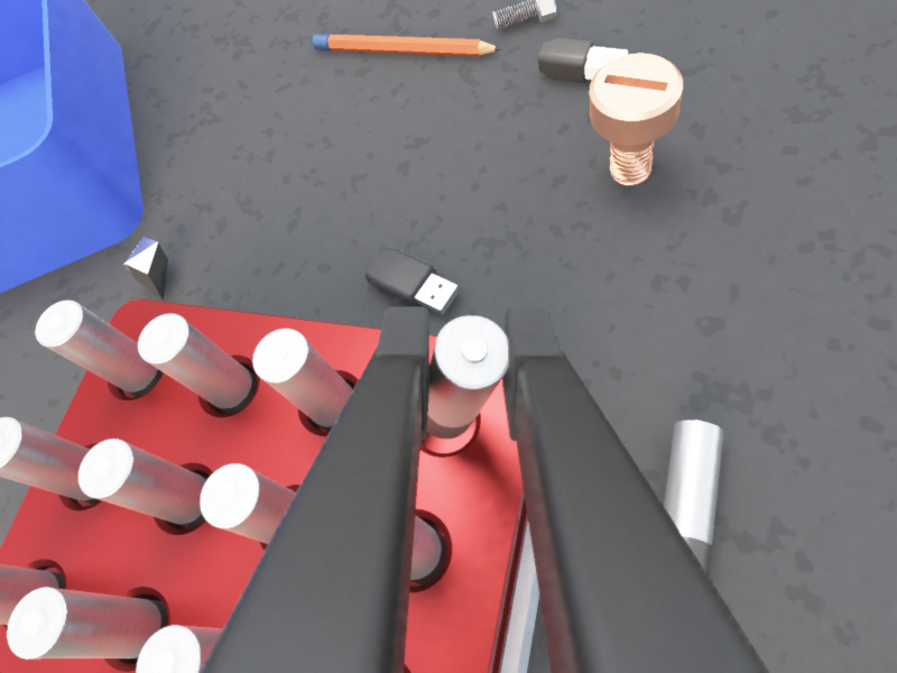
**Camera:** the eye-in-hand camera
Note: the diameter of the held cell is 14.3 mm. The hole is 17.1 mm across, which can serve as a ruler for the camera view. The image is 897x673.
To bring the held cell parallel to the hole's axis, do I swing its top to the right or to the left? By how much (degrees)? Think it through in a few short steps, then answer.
Lower end at [445, 411]
50 mm back along its center line: [473, 350]
If it were straight, that would be at [389, 323]
The difference has a component of 81.0 px to the right
At about 5.27 px/mm, that's 81.0 / 5.27 = 15.4 mm
Its top leans asin(15.4 / 50) = 18° that way, so its lower end points to the left
Answer: 18° left
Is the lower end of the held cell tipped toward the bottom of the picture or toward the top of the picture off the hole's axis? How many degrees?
7° up
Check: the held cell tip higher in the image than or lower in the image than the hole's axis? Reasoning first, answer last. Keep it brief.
Lower end at [445, 411], hole at [444, 421]
Gap along the axis ≈ 12.7 mm
Pushed straight in, it lands at [455, 427]
Its miss has a component of 7.0 px toward the bottom of the picture
Scale that way ≈ 3.49 px/mm
Offset = 7.0 / 3.49 = 2.0 mm
Answer: lower
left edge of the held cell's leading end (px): [418, 411]
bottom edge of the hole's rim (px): [444, 451]
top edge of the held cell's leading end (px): [446, 384]
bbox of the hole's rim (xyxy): [414, 391, 474, 451]
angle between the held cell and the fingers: 46°
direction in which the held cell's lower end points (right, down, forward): [-0.11, 0.33, 0.94]
